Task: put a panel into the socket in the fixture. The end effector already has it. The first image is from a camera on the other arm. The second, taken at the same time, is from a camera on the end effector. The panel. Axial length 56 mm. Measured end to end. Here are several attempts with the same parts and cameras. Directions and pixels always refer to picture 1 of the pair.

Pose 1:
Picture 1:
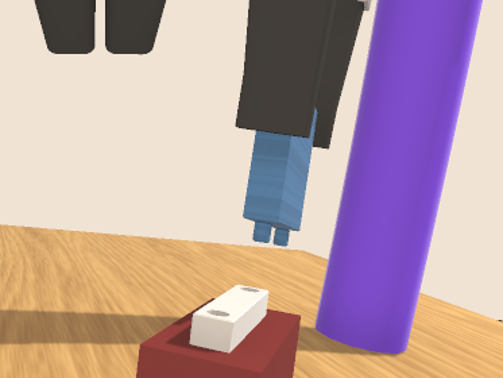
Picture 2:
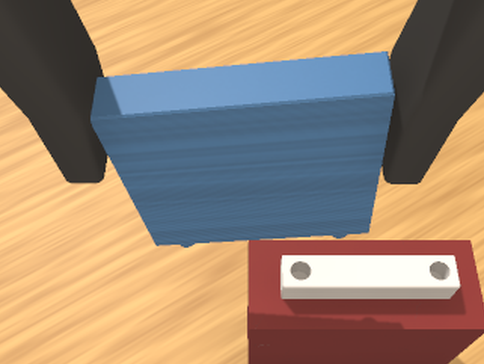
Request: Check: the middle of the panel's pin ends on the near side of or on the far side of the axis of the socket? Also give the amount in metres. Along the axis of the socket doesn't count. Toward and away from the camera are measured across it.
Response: 0.0336 m to the far side
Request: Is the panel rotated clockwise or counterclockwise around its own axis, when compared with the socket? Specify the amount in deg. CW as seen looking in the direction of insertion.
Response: 0°
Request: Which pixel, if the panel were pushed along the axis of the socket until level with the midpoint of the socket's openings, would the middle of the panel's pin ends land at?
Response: (265, 286)

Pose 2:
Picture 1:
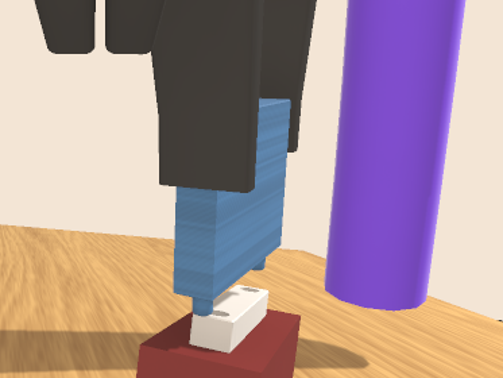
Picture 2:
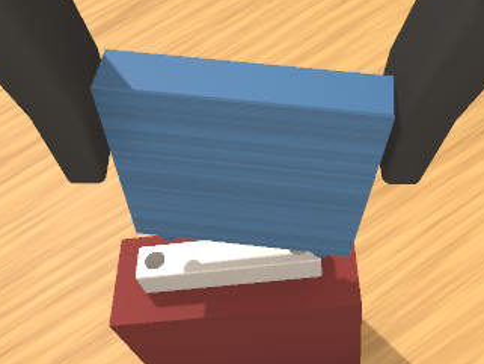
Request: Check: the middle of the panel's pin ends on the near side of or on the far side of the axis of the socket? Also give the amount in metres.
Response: 0.0065 m to the near side
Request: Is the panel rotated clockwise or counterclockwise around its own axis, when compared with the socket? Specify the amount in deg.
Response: 7° clockwise
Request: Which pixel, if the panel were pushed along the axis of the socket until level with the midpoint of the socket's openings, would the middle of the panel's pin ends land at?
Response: (229, 303)

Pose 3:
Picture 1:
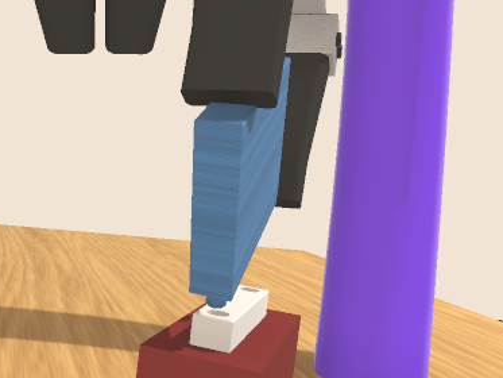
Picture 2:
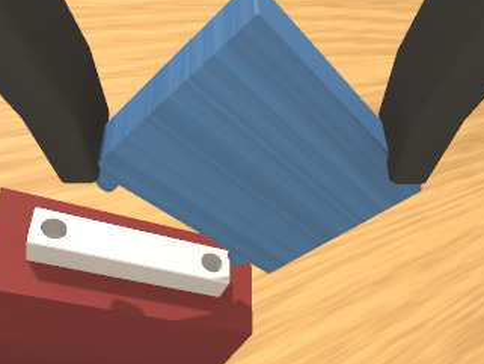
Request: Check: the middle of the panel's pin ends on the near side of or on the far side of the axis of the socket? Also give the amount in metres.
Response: 0.0072 m to the near side
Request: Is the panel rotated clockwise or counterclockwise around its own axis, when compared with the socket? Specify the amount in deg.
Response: 1° counterclockwise
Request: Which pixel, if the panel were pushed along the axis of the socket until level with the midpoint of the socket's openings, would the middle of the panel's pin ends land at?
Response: (231, 304)

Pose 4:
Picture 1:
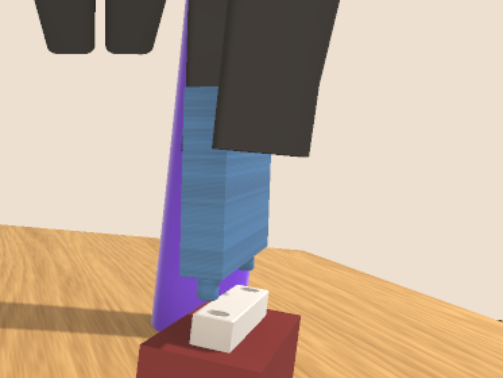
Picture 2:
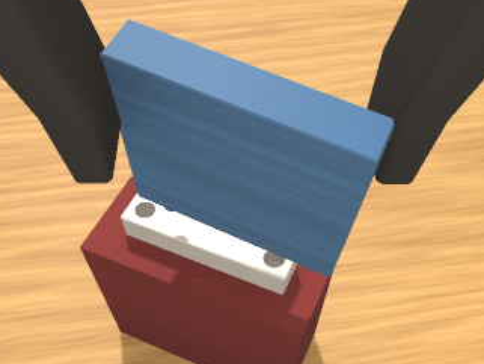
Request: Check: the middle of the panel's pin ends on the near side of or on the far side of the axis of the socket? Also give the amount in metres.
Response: 0.0107 m to the near side
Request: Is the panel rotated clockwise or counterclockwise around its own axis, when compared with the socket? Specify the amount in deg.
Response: 1° clockwise
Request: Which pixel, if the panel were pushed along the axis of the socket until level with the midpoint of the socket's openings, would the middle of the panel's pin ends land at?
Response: (225, 306)

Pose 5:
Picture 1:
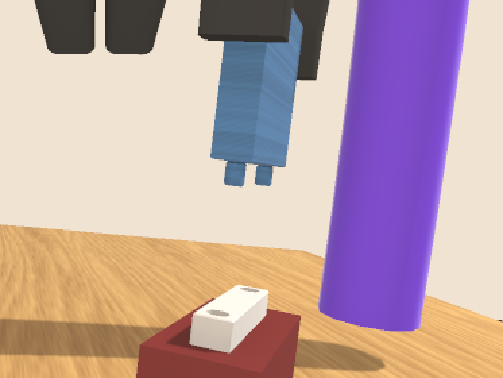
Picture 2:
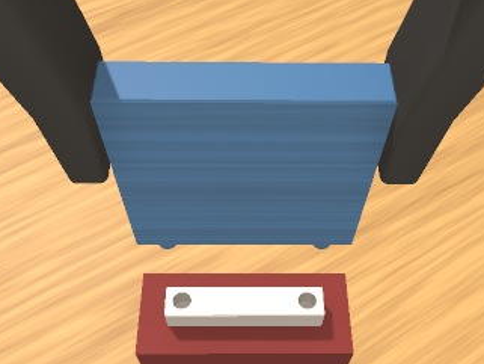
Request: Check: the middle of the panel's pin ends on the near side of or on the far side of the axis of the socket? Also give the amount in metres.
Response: 0.0000 m
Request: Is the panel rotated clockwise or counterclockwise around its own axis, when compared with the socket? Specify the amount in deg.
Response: 0°
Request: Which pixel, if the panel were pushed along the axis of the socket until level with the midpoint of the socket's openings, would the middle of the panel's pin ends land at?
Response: (235, 300)

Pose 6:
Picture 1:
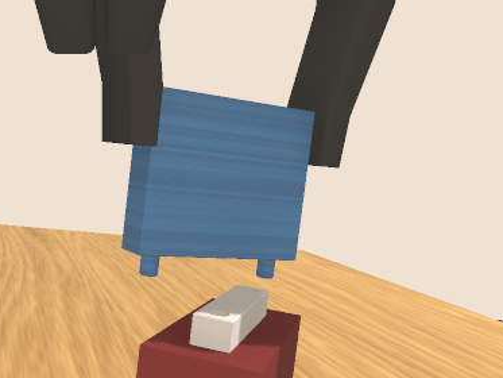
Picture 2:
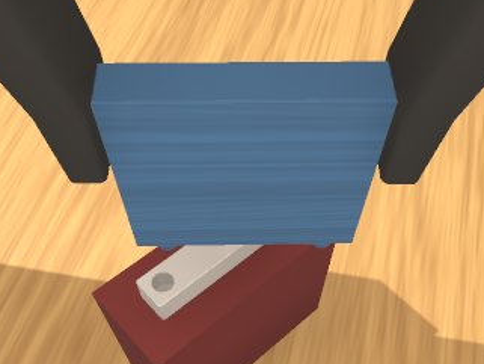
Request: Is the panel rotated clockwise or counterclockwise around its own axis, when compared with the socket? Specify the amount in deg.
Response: 41° clockwise
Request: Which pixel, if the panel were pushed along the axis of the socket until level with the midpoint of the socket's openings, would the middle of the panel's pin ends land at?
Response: (206, 296)
